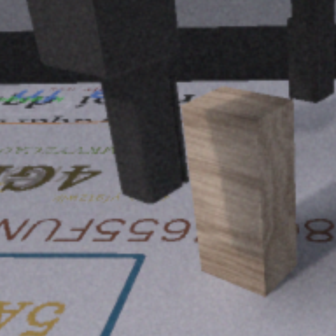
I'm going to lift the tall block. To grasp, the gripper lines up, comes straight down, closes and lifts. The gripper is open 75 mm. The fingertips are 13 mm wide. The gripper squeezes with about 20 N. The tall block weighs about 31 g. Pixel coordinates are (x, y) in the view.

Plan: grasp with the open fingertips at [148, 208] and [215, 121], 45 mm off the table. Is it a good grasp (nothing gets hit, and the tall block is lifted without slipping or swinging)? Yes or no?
No
